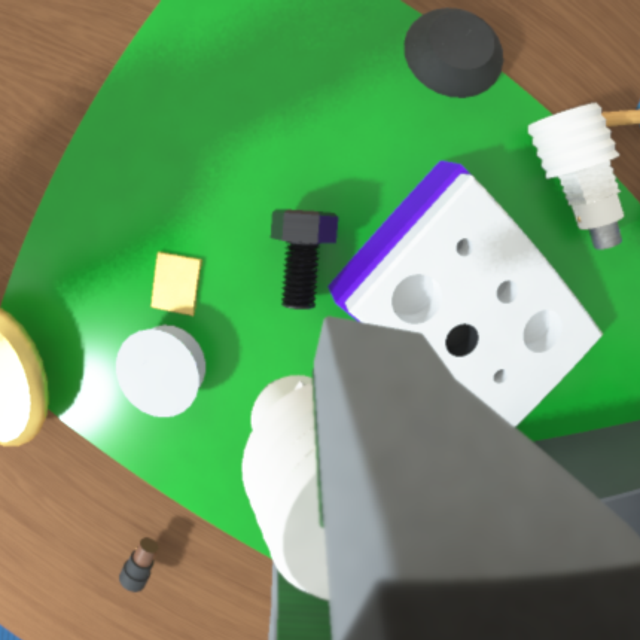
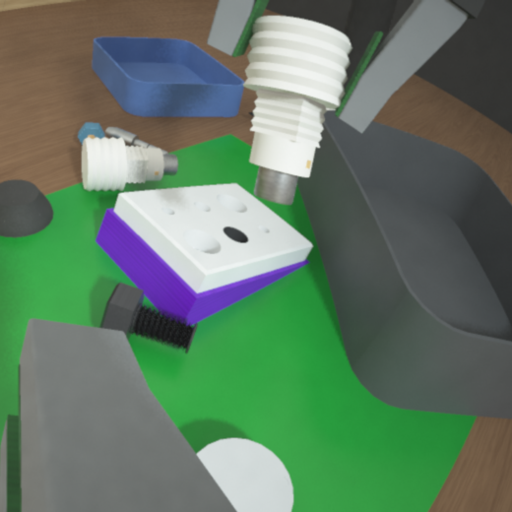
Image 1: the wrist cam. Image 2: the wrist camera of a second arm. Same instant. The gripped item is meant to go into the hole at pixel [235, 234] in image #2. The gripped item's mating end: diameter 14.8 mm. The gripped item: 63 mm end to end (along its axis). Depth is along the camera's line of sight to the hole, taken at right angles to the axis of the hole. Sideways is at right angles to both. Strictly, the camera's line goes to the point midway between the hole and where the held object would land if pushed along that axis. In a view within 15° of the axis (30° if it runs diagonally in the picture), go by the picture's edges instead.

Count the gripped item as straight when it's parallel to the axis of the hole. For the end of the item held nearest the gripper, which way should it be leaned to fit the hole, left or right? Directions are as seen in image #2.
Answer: right
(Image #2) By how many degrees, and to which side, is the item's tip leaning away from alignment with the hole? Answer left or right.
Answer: 12 degrees, right
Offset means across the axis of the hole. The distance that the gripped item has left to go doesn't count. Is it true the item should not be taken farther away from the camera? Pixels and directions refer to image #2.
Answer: No
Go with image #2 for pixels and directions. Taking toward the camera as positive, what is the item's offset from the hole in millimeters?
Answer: 76 mm
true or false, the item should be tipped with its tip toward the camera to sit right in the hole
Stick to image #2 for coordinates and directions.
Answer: false
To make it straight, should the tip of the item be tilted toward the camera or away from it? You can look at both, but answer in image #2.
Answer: The tip should be tilted 13° away from the camera.
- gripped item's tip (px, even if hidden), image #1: (283, 402)
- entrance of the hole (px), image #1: (462, 340)
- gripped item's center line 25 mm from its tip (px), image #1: (310, 437)
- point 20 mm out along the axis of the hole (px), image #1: (480, 360)
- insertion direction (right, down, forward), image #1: [-0.11, -0.43, 0.90]
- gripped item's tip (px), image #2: (272, 199)
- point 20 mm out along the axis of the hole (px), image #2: (249, 204)
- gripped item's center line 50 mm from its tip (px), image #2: (297, 64)
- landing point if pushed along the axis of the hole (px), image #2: (215, 311)
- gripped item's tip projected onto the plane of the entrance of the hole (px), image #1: (282, 329)
